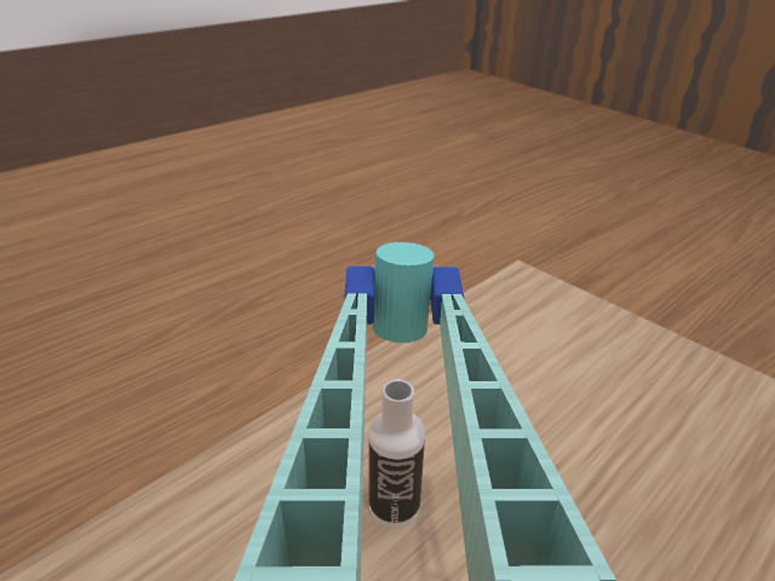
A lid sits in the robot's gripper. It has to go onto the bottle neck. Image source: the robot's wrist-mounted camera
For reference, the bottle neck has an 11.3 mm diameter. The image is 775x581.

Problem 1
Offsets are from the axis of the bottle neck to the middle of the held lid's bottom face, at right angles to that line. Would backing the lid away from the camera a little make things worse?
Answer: No

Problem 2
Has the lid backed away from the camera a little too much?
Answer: No

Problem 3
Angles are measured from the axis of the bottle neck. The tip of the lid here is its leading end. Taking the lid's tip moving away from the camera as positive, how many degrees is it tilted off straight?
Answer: -8°

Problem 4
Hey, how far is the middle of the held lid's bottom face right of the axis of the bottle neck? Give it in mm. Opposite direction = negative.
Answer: -0.1

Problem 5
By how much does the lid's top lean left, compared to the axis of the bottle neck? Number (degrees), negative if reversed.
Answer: -2

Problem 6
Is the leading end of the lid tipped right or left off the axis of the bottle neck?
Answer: left
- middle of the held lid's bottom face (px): (399, 328)
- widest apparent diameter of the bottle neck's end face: 32 px
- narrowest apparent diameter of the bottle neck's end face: 23 px
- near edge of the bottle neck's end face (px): (397, 402)
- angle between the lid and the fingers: 98°
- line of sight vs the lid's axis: 59°
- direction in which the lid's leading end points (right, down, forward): [-0.05, 0.89, 0.45]

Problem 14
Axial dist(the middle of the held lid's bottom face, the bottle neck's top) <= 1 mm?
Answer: no
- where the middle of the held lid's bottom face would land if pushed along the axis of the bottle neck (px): (397, 392)
